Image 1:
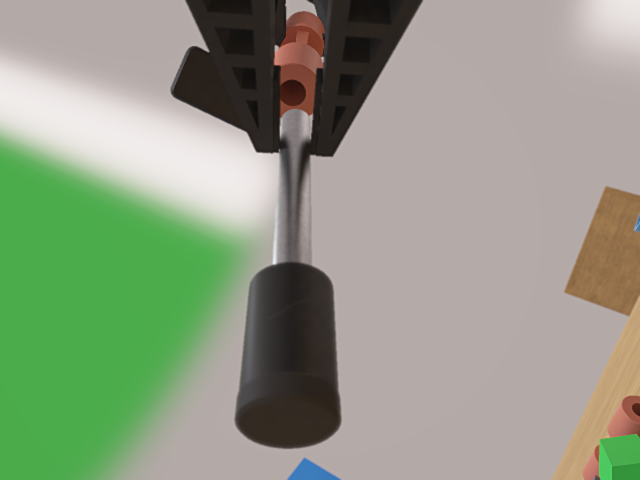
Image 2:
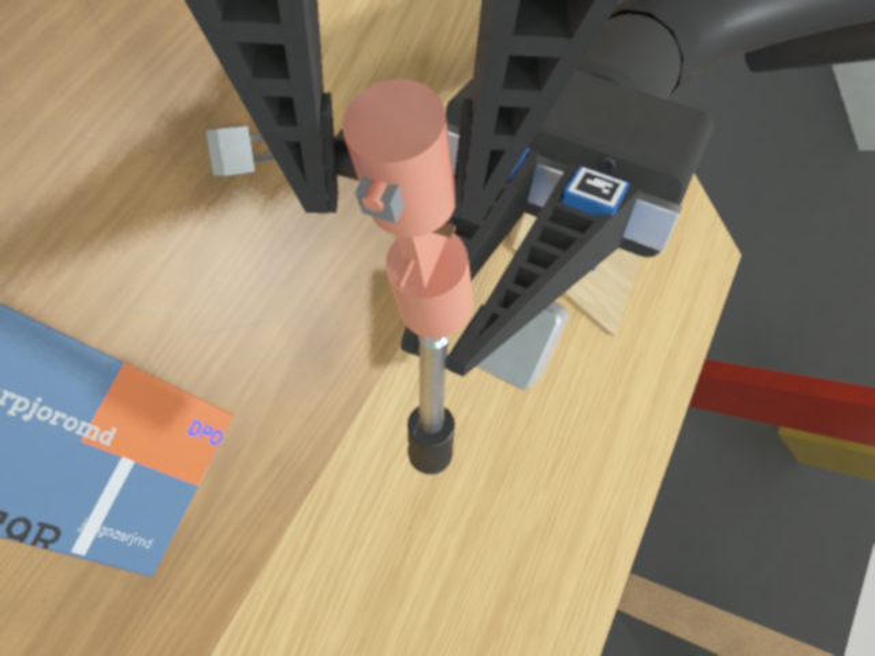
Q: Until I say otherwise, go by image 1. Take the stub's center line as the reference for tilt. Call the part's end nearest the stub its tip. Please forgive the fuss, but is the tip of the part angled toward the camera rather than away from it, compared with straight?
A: Yes
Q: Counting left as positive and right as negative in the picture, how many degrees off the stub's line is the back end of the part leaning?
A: -3°
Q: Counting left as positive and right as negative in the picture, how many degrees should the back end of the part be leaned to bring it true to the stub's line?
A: 3°
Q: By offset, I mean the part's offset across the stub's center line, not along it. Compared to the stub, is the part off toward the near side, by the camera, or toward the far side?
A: Toward the far side, 1.3 mm.
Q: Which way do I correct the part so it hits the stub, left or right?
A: right
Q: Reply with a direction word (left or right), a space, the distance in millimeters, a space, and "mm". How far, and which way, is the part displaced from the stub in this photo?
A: left 1.1 mm
